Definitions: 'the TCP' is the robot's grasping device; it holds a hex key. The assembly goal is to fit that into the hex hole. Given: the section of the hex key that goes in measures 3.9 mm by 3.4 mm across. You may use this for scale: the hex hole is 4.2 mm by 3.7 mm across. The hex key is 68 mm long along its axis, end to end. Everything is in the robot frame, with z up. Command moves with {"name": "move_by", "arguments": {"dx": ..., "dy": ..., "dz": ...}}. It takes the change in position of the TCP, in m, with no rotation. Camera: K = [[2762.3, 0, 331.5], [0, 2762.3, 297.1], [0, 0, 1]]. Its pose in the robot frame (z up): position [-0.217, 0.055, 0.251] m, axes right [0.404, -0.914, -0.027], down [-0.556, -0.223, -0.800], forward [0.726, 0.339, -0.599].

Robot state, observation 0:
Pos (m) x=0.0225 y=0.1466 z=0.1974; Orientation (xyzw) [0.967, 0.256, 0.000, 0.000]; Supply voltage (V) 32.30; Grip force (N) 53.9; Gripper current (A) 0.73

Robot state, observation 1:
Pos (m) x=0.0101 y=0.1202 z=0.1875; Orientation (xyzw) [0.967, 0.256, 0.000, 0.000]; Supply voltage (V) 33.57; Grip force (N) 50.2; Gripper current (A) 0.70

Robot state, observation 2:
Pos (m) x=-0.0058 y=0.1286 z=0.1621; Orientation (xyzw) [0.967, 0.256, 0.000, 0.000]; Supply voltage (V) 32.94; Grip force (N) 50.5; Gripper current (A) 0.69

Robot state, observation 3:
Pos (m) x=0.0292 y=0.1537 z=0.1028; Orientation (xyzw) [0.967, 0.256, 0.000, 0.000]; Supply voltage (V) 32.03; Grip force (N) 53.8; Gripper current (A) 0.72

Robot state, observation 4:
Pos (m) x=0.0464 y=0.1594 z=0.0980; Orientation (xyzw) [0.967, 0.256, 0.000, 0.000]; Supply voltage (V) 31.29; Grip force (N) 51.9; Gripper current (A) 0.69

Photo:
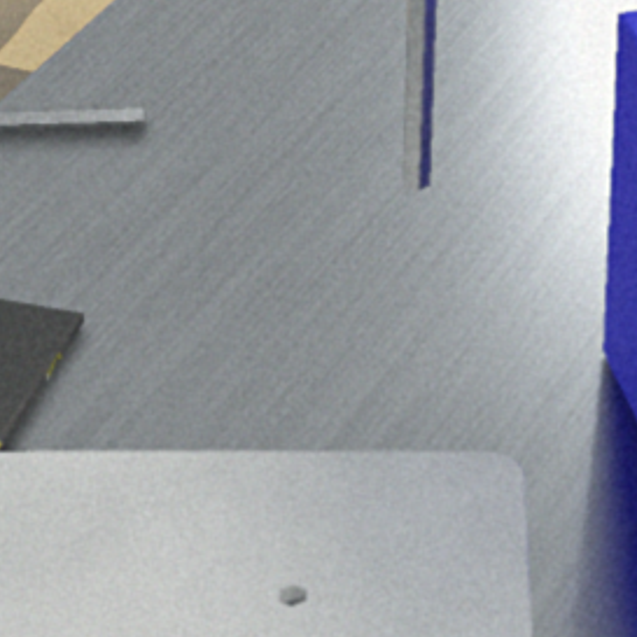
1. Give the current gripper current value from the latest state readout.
0.69 A
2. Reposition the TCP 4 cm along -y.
{"name": "move_by", "arguments": {"dx": 0.0000, "dy": -0.0400, "dz": 0.0000}}
